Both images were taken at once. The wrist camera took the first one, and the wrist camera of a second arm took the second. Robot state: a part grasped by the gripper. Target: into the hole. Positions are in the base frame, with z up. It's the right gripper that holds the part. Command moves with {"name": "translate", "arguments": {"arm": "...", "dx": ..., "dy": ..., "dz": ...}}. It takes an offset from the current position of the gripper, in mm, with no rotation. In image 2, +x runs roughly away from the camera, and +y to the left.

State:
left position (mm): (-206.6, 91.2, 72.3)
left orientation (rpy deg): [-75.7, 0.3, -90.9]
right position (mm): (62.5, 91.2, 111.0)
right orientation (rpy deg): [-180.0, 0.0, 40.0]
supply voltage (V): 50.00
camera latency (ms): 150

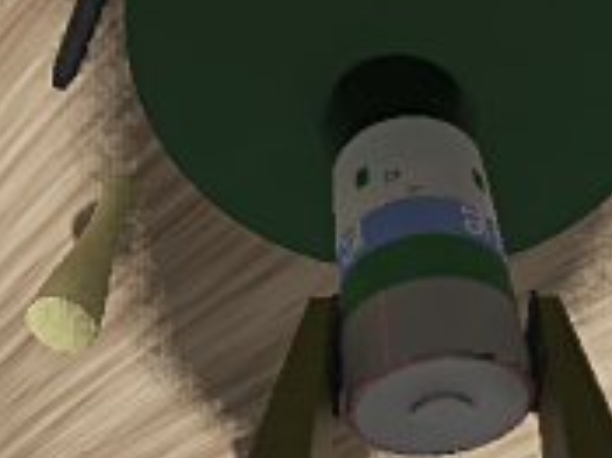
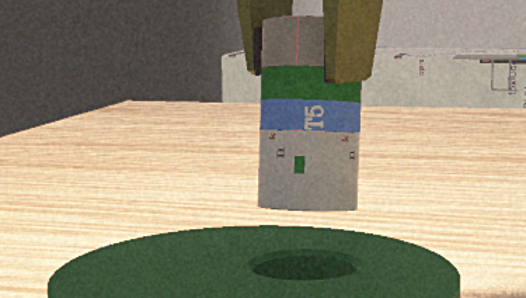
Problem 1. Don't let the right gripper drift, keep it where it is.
{"name": "translate", "arguments": {"arm": "right", "dx": 0.0, "dy": 0.0, "dz": 0.0}}
